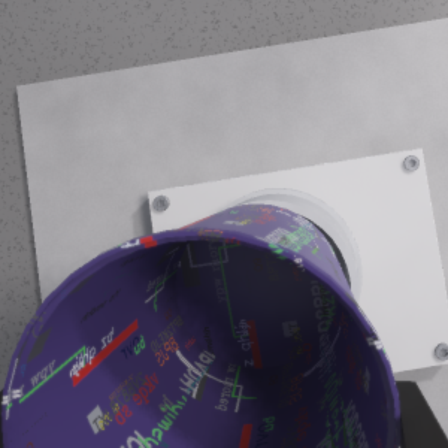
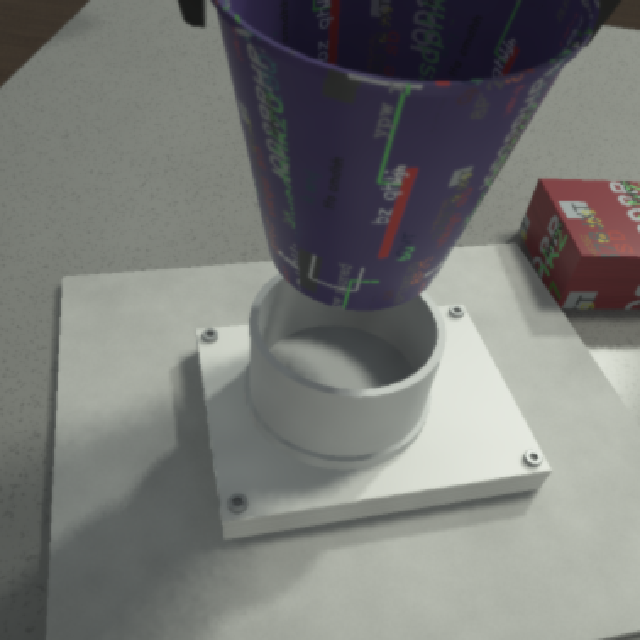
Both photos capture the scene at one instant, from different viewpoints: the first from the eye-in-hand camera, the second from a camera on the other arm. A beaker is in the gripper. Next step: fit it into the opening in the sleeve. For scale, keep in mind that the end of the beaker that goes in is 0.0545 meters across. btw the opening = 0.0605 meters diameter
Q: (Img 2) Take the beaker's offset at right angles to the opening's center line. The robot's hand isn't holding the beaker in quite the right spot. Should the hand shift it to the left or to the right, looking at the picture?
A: It should shift it to the right.
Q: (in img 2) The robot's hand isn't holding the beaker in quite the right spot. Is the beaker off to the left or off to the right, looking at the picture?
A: It's off to the left.
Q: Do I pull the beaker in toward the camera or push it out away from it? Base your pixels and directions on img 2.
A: Pull it in toward the camera, 7.5 mm.
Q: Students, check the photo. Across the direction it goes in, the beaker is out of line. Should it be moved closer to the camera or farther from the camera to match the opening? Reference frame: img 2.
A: Closer
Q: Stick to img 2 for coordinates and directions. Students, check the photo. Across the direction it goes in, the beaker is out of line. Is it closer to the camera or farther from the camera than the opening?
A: Farther
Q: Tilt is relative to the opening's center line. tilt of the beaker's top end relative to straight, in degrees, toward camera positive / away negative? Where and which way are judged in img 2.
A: +8.6°
